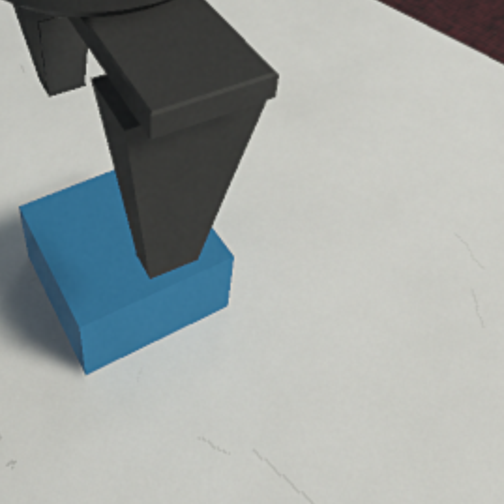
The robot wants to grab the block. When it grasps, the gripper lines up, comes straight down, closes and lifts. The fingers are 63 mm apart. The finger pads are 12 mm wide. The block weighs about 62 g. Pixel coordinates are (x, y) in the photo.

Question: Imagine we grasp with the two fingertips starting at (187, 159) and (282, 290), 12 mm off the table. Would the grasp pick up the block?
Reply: No
